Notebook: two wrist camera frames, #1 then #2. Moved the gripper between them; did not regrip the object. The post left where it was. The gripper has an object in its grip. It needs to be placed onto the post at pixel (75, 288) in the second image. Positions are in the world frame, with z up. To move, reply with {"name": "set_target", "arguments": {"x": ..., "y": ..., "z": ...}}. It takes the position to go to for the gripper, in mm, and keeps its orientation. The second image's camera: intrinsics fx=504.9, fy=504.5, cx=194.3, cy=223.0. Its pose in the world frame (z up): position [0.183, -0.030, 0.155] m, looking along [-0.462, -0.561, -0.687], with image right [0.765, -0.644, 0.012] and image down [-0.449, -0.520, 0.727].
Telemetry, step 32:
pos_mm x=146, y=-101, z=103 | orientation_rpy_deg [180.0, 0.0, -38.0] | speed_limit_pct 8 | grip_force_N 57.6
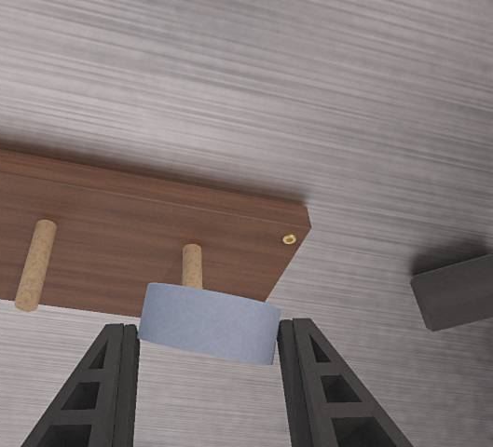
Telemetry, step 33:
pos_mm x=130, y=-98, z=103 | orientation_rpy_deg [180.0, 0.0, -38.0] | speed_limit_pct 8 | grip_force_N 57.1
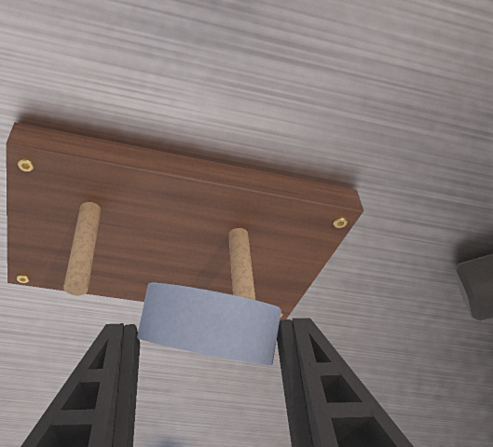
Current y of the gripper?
-98 mm

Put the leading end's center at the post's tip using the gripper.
{"name": "set_target", "arguments": {"x": 87, "y": -95, "z": 83}}

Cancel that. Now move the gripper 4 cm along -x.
{"name": "set_target", "arguments": {"x": 90, "y": -98, "z": 103}}
